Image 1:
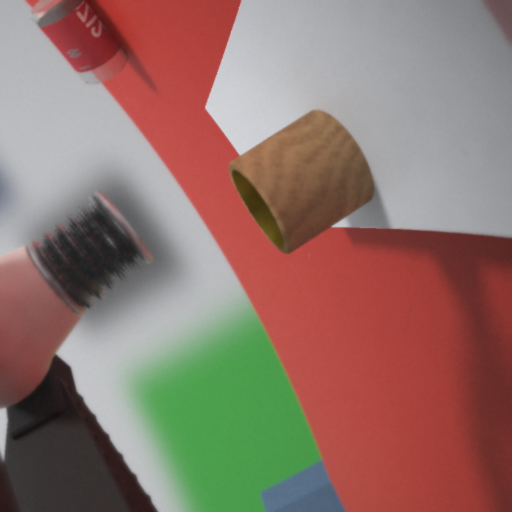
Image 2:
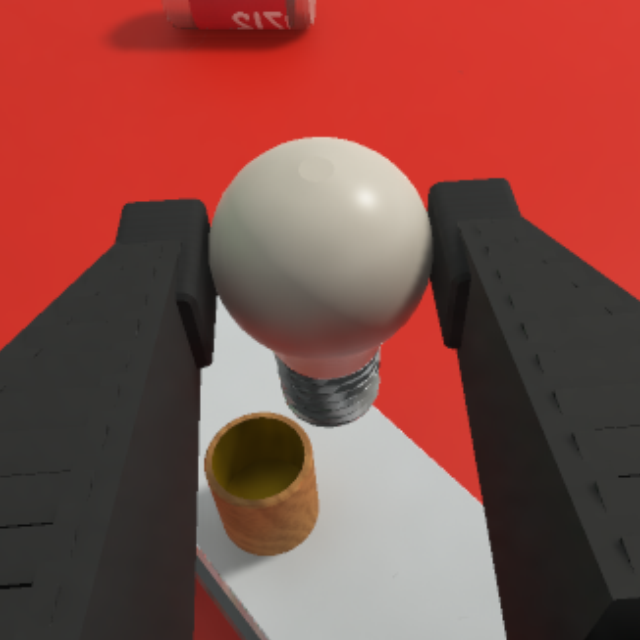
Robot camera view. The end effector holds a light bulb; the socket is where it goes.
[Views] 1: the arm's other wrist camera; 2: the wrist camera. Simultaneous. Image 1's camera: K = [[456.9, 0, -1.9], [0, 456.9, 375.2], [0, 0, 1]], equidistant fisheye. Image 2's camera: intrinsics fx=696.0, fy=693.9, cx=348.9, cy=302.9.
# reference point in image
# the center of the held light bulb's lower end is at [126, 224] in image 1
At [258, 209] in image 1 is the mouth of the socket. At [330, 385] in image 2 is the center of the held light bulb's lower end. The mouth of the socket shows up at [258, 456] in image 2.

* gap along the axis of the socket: 20 mm
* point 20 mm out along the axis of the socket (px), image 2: [241, 385]
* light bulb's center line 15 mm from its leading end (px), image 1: [49, 284]
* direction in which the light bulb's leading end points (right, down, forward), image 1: [0.74, -0.56, -0.37]
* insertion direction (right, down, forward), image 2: [0.02, 0.67, 0.74]
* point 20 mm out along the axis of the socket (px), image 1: [161, 271]
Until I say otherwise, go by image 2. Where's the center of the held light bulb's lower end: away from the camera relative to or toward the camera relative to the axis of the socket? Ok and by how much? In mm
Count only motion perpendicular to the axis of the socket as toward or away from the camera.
3 mm toward
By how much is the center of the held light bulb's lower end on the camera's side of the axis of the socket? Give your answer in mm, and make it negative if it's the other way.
3
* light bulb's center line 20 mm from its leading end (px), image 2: [324, 301]
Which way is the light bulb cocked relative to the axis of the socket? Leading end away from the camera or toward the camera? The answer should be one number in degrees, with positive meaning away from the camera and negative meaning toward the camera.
6
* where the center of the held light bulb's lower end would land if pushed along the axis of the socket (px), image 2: [335, 457]
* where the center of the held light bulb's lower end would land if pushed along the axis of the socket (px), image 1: [235, 153]
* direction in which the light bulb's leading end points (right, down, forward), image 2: [0.01, 0.59, 0.81]
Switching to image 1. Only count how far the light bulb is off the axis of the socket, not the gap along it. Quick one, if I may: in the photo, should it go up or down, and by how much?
Down, 9 mm
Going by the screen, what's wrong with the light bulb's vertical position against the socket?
It's high
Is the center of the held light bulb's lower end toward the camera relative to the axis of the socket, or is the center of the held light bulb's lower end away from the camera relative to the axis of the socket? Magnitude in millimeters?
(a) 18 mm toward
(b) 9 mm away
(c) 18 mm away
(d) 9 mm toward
d
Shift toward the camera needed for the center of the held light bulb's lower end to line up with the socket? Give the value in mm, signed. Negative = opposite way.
-9
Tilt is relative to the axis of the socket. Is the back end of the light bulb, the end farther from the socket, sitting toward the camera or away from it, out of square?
Toward the camera
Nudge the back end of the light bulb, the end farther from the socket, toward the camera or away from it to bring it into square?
Away from it
